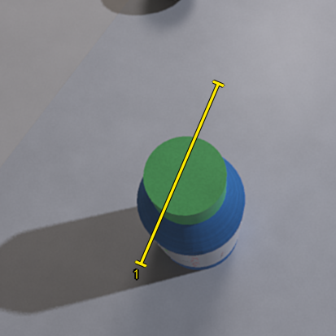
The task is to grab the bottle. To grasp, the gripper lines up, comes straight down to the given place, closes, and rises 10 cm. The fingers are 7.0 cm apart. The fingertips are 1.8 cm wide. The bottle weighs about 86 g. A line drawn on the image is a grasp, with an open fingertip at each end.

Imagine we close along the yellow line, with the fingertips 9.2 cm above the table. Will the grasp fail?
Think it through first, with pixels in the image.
Open fingertips: [140, 263] and [218, 83]
Way in: clear.
The fingers overlap it by 0.3 cm from their tips.
Width at the pads: 2.7 cm
Once gripped, the pads press on it head-on.
Weight: about 86 g
Center of mass: [194, 213], 0.3 cm horizontally from the middle of where it's gripped
The pads can hold that.
Answer: No.
